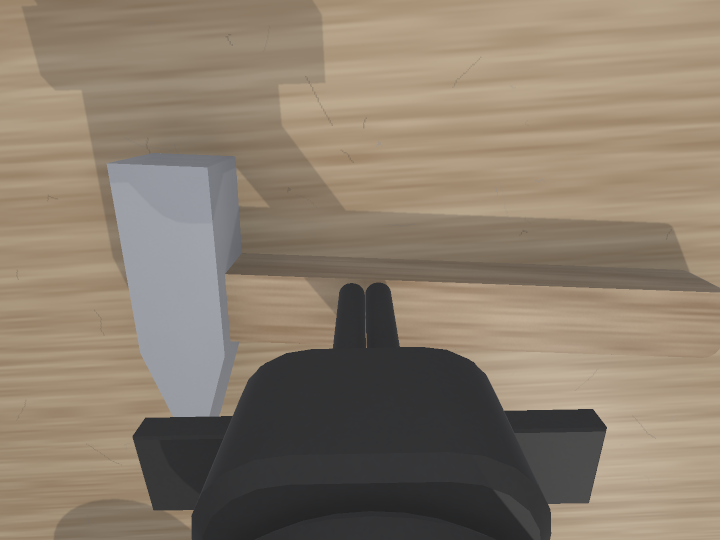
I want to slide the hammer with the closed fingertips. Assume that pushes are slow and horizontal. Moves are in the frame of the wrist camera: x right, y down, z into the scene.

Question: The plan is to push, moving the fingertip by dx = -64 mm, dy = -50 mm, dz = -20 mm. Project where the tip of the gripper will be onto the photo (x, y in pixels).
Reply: (155, 146)

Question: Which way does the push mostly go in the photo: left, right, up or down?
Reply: left

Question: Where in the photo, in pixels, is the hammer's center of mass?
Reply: (219, 290)

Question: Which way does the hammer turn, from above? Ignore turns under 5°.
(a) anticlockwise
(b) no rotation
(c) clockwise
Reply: a
